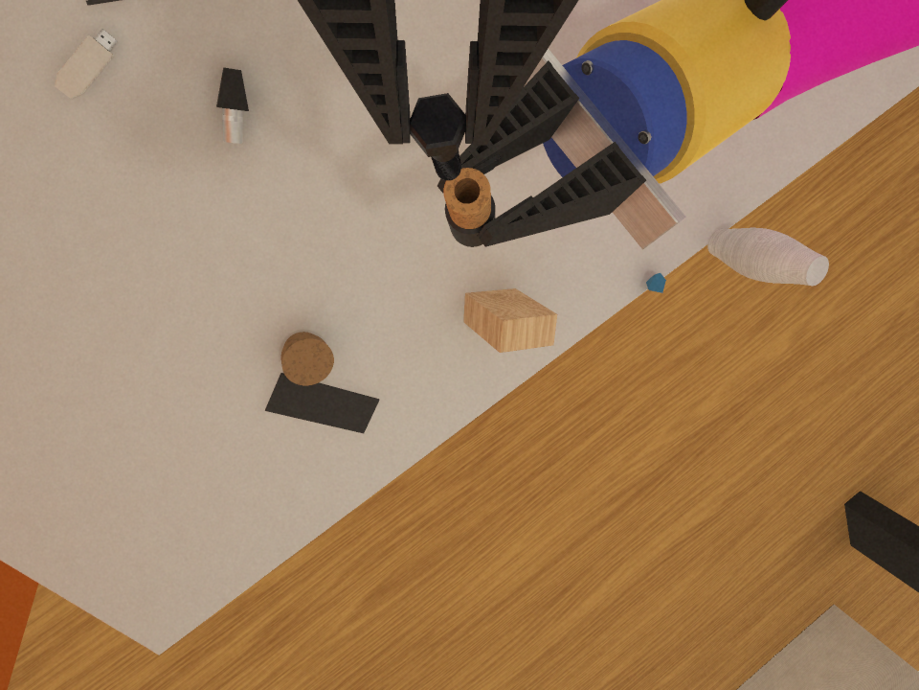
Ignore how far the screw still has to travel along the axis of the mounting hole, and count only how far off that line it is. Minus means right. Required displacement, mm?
-4 mm
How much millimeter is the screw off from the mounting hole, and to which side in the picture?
4 mm to the left
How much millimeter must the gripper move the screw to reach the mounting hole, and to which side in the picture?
4 mm to the right
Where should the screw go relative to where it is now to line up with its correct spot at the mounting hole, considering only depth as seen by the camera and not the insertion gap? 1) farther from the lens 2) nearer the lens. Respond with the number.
2
